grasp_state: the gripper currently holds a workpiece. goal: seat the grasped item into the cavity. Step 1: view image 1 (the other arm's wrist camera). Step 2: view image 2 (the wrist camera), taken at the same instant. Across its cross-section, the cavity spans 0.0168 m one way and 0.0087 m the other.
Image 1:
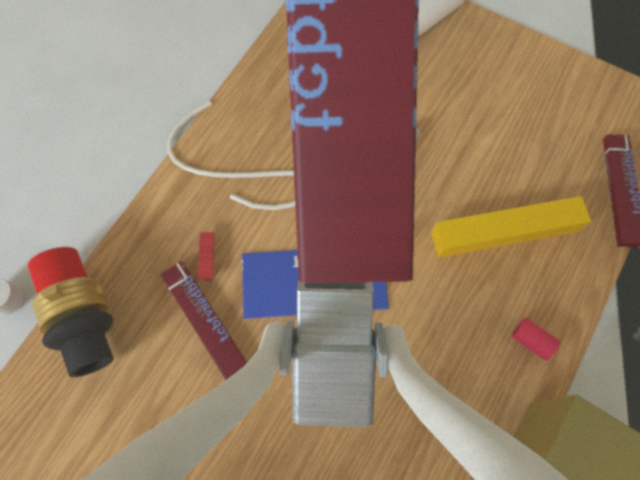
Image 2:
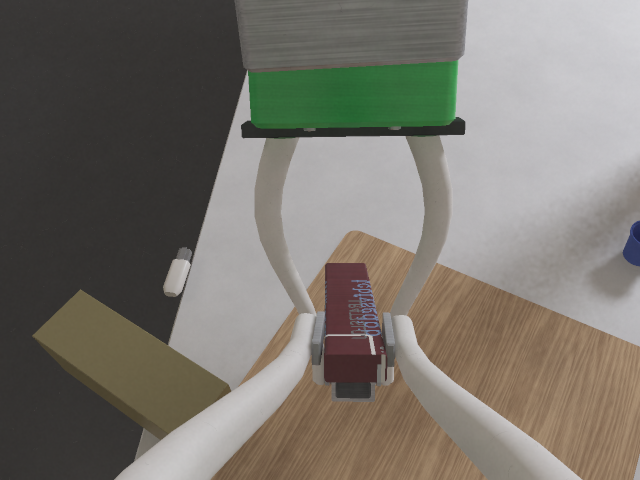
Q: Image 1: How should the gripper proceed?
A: Swing the workpiece's back end 2° right, pivoting on its tip. Shift the workpiece 0.0037 m left and 0.0676 m to the far side. Then slide it straight in.
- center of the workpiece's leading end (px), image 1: [355, 272]
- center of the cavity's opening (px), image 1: [335, 282]
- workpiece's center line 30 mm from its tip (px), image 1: [352, 53]
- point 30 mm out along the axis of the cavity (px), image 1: [337, 175]
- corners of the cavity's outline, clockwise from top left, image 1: [305, 276], [365, 277], [366, 289], [303, 288]
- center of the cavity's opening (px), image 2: [353, 390]
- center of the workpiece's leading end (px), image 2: [345, 272]
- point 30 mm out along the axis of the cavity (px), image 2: [353, 426]
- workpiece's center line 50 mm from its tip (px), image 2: [350, 322]
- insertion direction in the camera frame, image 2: [0.05, -0.25, 0.97]
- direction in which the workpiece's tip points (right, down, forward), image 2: [0.01, -0.25, 0.97]
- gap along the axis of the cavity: 0.0295 m
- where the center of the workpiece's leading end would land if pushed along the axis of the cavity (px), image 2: [346, 251]
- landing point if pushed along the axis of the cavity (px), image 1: [350, 443]
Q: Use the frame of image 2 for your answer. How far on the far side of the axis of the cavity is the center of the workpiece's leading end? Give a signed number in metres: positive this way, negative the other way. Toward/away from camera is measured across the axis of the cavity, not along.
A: -0.0676
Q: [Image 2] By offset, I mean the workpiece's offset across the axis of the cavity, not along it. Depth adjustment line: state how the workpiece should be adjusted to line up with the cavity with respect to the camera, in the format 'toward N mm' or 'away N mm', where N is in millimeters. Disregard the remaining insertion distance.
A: away 67.6 mm
